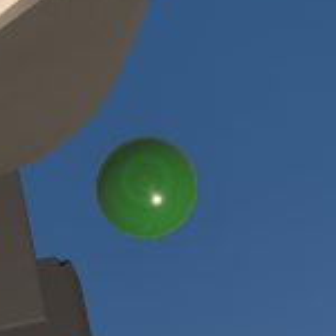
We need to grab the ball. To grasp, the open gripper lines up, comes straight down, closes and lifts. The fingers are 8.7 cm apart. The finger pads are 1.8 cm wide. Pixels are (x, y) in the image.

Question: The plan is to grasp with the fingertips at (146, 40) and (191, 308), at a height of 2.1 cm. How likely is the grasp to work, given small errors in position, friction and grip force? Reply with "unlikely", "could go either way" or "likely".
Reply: could go either way
